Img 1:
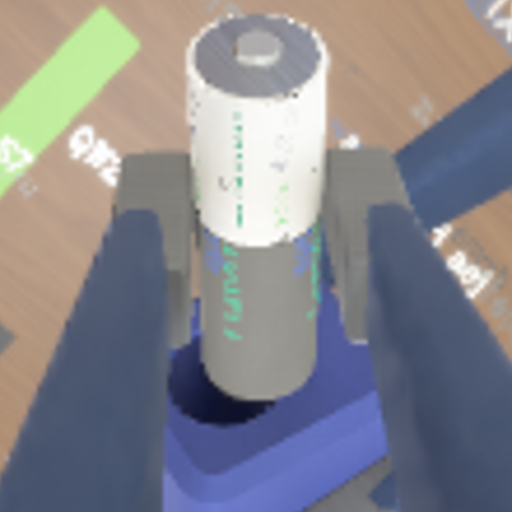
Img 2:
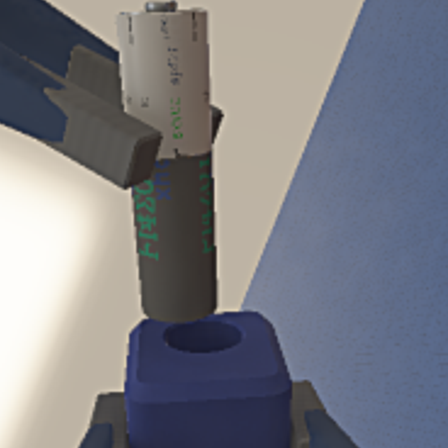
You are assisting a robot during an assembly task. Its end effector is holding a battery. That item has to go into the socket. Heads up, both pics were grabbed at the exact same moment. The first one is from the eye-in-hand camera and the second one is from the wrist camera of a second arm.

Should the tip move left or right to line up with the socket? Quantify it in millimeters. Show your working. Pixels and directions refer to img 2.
Tip at (180, 308), socket at (203, 334)
Gap along the axis ≈ 6.9 mm
Pushed straight in, it lands at (182, 341)
Its miss has a component of 21.9 px left
Scale that way ≈ 5.16 px/mm
Offset = 21.9 / 5.16 = 4.2 mm
=> right, 4.2 mm
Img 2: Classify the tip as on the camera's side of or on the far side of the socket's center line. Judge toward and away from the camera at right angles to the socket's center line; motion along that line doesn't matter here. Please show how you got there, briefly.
Img 2: tip at (180, 308), socket at (203, 334)
Img 1: tip at (259, 355), socket at (223, 373)
Let g be the gap along the axis, d the offset away from img 2's camera, and s the offset to the right in img 2
s ≈ -4.3 mm
In img 2 it looks 5.0 mm out along the axis: 0.9 g + 0.43 d + 0.01 s = 5.0
In img 1 it looks 4.5 mm across the axis (right is positive): -0.88 d - 0.48 s = 4.5
Solving: g = 6.9 mm, d = -2.8 mm
=> camera's side
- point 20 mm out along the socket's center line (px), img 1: (221, 273)
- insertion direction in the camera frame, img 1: [-0.01, 0.74, 0.67]
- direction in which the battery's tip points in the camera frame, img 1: [0.00, 0.74, 0.67]
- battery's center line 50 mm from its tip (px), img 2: (161, 10)
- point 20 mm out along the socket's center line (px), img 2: (199, 235)
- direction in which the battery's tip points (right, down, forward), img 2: [0.04, 0.89, 0.45]
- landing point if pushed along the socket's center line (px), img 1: (259, 387)
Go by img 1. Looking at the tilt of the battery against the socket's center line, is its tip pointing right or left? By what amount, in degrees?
0 deg
